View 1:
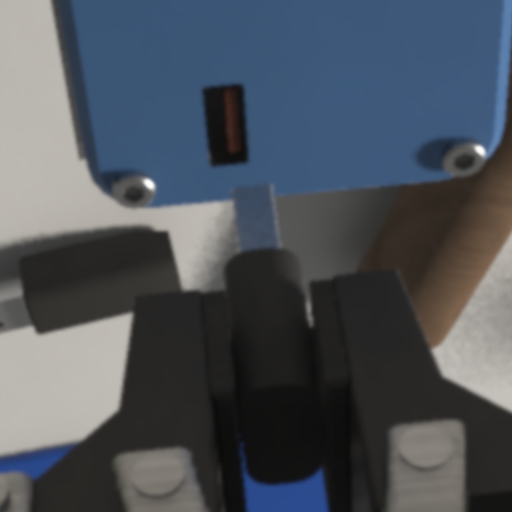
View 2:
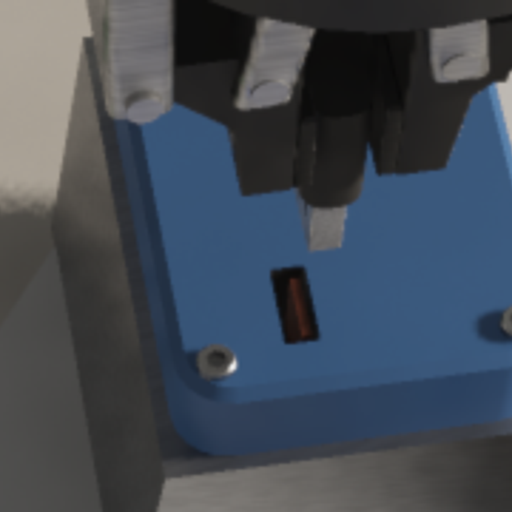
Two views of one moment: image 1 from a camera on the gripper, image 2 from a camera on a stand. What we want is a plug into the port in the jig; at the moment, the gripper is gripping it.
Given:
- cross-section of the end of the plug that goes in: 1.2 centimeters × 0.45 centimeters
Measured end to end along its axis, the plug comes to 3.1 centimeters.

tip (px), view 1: (254, 224)
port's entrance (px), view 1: (226, 126)
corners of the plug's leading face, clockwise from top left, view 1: (231, 186), (271, 181), (276, 260), (238, 264)
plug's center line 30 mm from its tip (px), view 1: (280, 426)
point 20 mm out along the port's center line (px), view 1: (239, 237)
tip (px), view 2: (316, 213)
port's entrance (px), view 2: (294, 304)
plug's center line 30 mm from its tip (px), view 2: (333, 73)
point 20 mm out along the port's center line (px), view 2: (304, 220)
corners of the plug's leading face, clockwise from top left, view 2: (291, 179), (325, 174), (341, 248), (307, 253)
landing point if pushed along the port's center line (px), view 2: (306, 295)
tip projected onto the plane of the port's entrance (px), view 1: (240, 116)
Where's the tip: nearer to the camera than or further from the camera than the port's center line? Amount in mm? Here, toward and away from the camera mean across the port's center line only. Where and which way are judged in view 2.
further, 2 mm
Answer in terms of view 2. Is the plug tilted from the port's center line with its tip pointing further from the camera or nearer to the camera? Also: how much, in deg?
0°
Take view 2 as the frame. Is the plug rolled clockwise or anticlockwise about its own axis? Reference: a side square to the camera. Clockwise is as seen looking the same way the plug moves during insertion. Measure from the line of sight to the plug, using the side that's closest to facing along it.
anticlockwise
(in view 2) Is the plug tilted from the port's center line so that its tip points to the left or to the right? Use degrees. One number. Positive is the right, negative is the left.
0
